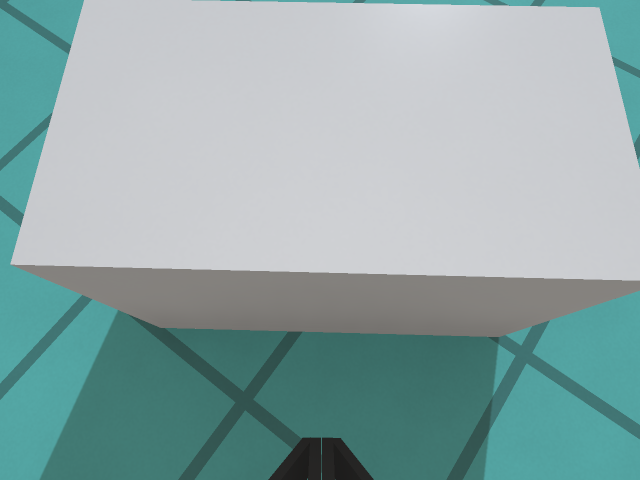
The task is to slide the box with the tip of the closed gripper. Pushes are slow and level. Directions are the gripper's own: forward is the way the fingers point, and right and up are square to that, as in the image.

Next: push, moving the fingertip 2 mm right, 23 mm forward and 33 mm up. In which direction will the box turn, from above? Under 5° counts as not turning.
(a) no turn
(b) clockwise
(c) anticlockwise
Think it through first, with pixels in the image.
The push goes from [321, 452] to [329, 266].
In the image, it goes mostly up.
The center of mass is at [333, 201]. Projected to the push's height, it's at [331, 226].
The push's line passes through the center of mass.
Pushing up, through the center of mass, slides it with almost no turn.
Answer: a
